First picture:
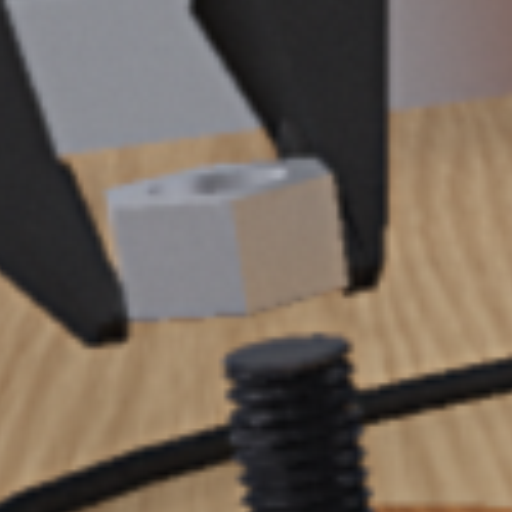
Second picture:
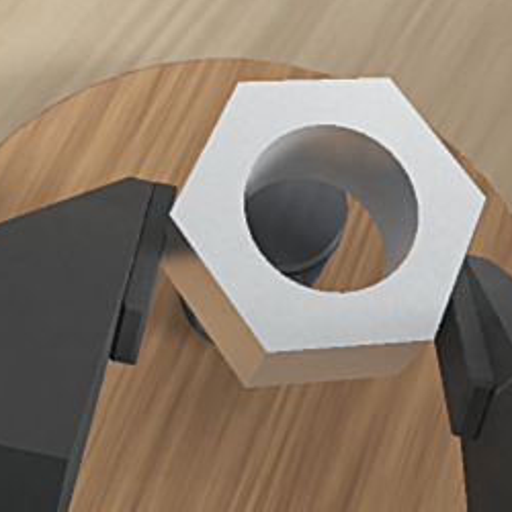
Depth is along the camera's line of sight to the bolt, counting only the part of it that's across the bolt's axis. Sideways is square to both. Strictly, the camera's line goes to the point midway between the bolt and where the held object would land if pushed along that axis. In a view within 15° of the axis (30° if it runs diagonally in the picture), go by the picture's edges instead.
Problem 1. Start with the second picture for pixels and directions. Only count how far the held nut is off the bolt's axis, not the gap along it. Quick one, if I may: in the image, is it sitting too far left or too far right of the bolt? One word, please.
right
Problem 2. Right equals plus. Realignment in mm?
-4.9 mm
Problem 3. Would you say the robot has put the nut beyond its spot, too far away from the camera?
No
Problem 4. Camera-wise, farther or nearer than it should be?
Nearer
